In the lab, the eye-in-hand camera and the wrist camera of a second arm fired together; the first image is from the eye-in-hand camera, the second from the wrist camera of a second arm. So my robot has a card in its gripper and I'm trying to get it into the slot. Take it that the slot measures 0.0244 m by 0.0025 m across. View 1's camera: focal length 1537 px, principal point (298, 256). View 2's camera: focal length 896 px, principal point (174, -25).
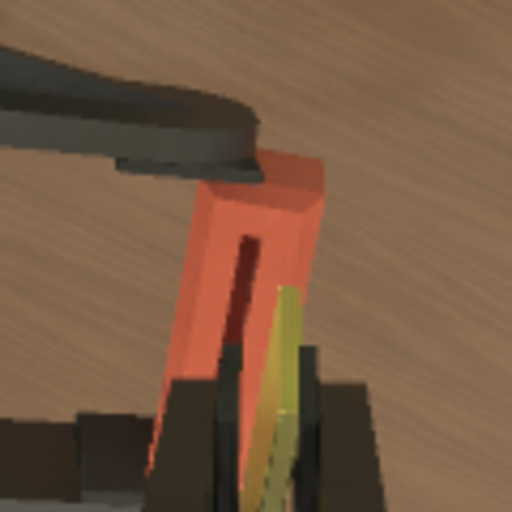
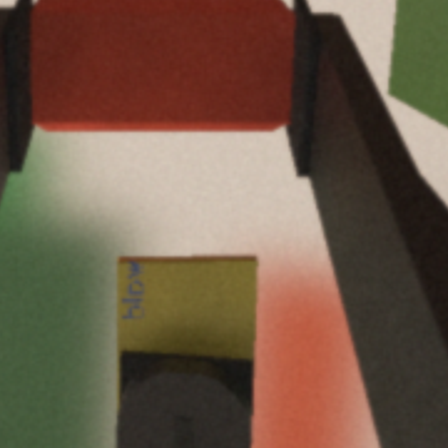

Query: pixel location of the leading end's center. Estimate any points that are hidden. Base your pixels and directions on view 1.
(269, 395)
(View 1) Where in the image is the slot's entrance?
(234, 333)
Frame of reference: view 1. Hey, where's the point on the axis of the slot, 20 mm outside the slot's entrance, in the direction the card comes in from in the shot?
(227, 398)
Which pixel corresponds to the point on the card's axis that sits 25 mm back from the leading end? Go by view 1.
(265, 506)
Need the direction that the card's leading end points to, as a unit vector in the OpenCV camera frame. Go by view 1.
[-0.01, -0.30, 0.95]
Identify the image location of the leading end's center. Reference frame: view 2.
(187, 258)
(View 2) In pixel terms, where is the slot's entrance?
(170, 121)
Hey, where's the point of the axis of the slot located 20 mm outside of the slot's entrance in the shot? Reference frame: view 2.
(168, 236)
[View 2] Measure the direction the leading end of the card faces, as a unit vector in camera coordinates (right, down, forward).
[0.01, -0.98, -0.18]
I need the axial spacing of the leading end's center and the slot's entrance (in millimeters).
25.9 mm
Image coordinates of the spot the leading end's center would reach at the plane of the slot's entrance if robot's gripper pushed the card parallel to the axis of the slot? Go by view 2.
(190, 113)
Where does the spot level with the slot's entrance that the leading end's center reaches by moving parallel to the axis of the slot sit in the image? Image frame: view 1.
(272, 310)
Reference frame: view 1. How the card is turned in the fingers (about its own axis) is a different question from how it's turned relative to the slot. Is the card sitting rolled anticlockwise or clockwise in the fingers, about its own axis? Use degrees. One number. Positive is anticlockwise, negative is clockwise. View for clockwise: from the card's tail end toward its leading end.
-9
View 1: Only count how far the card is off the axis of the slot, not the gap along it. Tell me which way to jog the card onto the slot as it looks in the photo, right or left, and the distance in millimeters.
Left, 4.3 millimeters
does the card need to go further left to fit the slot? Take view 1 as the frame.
yes
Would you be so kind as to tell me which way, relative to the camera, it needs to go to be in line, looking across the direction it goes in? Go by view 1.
Away from the camera
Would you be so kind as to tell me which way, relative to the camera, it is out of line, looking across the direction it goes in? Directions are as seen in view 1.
Toward the camera
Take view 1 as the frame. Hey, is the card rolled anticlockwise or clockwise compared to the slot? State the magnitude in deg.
0 deg
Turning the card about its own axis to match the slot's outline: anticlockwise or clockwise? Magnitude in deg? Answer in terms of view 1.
0 deg
